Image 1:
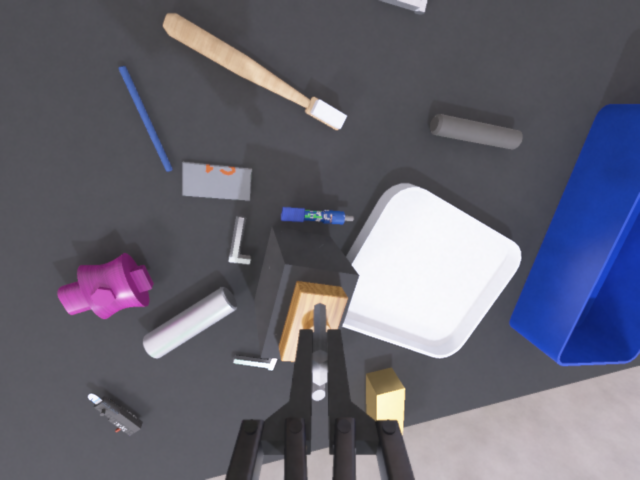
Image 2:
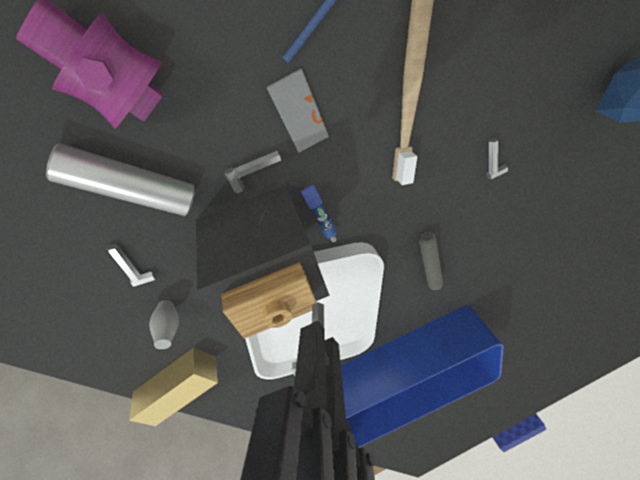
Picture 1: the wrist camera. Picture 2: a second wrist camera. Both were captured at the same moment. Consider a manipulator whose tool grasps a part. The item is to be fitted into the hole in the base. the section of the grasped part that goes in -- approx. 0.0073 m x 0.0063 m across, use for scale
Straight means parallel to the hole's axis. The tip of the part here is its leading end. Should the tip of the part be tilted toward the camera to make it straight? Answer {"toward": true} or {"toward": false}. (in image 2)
{"toward": true}
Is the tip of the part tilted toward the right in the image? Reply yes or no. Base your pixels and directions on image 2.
yes
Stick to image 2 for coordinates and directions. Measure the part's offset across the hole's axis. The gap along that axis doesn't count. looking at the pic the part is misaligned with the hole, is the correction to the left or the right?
to the left
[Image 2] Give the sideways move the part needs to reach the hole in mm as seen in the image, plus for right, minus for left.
-21.8 mm
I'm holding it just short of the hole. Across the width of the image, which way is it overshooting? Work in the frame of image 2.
To the right.
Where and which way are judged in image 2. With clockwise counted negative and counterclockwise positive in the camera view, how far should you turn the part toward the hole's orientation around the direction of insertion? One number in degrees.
-17°
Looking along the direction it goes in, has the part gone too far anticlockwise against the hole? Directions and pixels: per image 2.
Yes
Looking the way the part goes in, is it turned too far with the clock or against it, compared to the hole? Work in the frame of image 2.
Against it
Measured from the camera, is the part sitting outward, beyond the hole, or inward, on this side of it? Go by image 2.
Inward
